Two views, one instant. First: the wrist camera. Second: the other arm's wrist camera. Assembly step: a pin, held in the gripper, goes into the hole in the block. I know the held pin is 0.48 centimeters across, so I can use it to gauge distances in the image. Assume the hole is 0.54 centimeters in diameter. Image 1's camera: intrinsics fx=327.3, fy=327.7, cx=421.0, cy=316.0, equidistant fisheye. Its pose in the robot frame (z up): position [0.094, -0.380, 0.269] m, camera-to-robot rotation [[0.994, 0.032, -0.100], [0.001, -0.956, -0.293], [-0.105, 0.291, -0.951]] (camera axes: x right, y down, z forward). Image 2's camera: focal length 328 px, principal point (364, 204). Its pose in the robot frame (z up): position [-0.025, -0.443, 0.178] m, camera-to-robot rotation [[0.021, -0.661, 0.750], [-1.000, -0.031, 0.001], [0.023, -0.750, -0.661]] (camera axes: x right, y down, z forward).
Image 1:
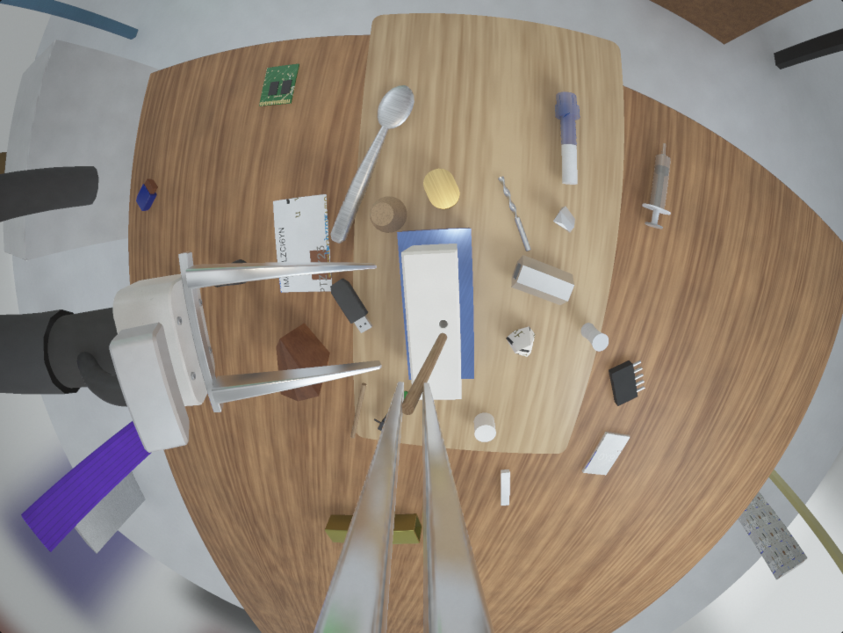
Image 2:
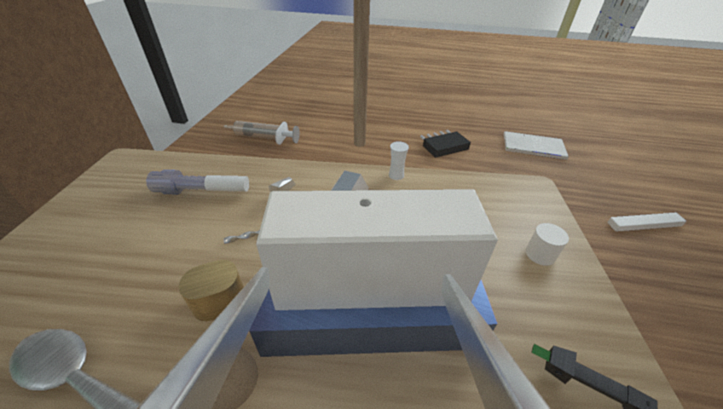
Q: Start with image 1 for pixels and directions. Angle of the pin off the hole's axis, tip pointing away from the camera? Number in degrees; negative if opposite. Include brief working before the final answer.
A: If it were straight, the pin would be seen about 21° from end-on
It's seen about 23° from end-on
Its tail end leans 23 - 21 = 2° away from the camera, so its tip points towards the camera
Answer: -2

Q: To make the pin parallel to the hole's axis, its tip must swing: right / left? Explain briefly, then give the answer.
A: Tip at (442, 337)
50 mm back along its center line: (420, 382)
If it were straight, that would be at (436, 383)
The difference has a component of 16.5 px left
At about 2.62 px/mm, that's 16.5 / 2.62 = 6.3 mm
Its tail end leans asin(6.3 / 50) = 7° that way, so its tip points right
Answer: left

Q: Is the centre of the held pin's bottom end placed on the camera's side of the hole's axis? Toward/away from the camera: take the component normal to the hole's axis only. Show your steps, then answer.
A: Image 1: tip at (442, 337), hole at (443, 324)
Image 2: tip at (359, 143), hole at (365, 202)
Let g be the gap along the axis, d the offset away from image 1's camera, and s the offset to the right in image 1
s ≈ 0.7 mm
In image 1 it looks 6.7 mm out along the axis: 0.32 g + 0.95 d - 0.01 s = 6.7
In image 2 it looks 23.5 mm out along the axis: 0.75 g - 0.06 d + 0.65 s = 23.5
Solving: g = 30.5 mm, d = -3.2 mm
Answer: yes
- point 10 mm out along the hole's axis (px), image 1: (442, 329)
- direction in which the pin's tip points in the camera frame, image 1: [0.23, -0.29, 0.93]
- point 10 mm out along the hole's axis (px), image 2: (365, 185)
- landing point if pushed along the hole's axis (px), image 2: (358, 200)
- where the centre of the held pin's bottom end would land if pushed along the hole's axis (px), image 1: (444, 319)

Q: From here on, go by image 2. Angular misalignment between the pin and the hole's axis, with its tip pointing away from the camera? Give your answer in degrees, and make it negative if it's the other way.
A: +7

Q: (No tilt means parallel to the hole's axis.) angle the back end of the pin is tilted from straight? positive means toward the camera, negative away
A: +7°
